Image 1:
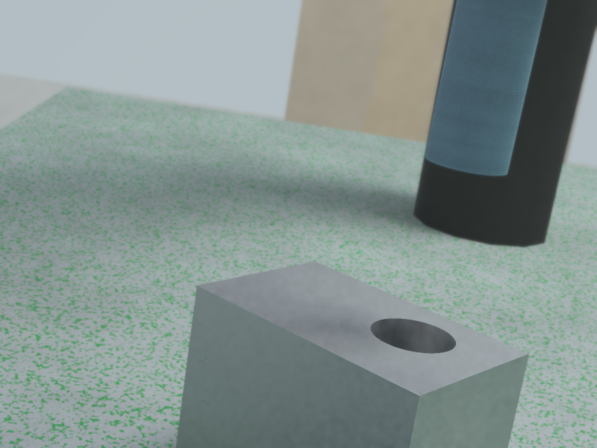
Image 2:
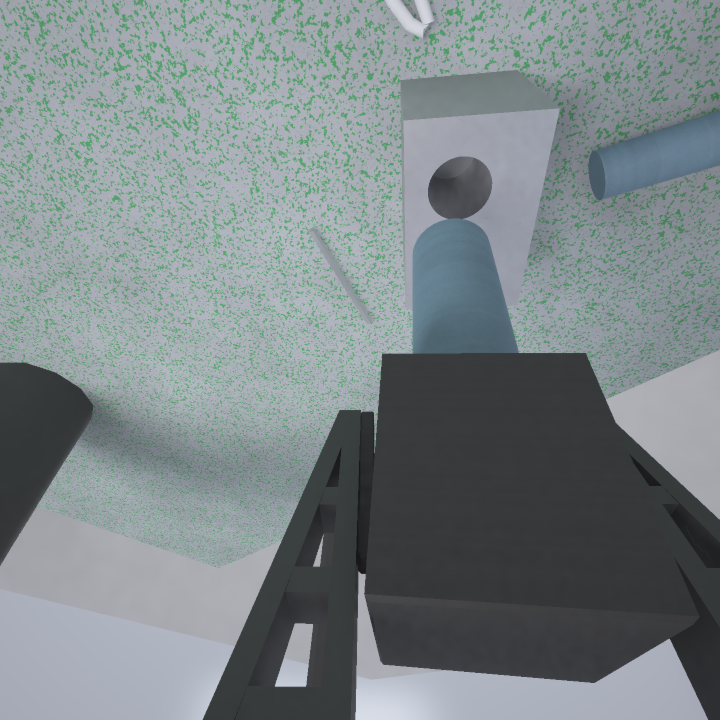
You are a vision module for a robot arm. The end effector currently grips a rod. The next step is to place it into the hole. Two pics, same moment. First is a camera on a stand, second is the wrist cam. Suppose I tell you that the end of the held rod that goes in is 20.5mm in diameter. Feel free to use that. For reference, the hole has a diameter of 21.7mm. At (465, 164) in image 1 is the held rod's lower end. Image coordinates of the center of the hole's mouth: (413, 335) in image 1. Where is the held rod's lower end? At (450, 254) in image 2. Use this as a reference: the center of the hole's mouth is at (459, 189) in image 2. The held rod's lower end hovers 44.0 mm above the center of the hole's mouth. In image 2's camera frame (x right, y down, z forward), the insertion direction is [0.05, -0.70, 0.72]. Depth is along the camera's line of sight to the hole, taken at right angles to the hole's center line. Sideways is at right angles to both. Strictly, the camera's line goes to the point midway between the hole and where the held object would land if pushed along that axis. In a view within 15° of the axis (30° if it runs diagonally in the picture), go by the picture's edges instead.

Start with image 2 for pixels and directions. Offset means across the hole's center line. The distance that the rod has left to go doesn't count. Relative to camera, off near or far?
Near
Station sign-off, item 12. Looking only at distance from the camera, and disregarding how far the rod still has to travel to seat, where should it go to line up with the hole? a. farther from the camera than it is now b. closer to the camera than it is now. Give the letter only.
a
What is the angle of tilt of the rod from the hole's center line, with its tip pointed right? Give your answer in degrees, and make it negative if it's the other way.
2
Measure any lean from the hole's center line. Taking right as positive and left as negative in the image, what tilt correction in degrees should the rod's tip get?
-2°
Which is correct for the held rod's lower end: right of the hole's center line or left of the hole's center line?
Left
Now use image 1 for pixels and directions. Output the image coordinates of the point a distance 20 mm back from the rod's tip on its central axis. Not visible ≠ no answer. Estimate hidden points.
(483, 83)
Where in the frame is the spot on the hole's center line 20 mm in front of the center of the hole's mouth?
(427, 260)
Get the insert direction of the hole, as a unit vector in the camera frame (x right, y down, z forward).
[-0.15, 0.95, 0.28]
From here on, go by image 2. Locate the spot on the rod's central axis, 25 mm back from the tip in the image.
(458, 312)
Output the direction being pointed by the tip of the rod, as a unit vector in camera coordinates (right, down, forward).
[0.09, -0.70, 0.71]
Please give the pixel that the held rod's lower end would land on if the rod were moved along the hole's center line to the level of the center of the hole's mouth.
(437, 189)
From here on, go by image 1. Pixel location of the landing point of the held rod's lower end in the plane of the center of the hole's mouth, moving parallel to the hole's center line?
(432, 330)
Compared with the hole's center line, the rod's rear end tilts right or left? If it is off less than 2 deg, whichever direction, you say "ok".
ok
